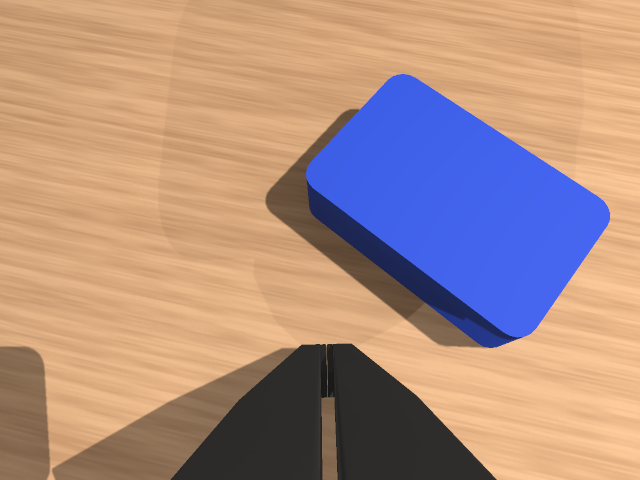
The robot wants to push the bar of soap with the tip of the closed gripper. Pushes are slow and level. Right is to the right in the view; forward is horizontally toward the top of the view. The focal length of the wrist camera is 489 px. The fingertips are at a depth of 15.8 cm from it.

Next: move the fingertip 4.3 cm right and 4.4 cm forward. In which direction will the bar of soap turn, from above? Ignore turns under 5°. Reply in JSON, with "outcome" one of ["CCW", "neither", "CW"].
{"outcome": "CCW"}
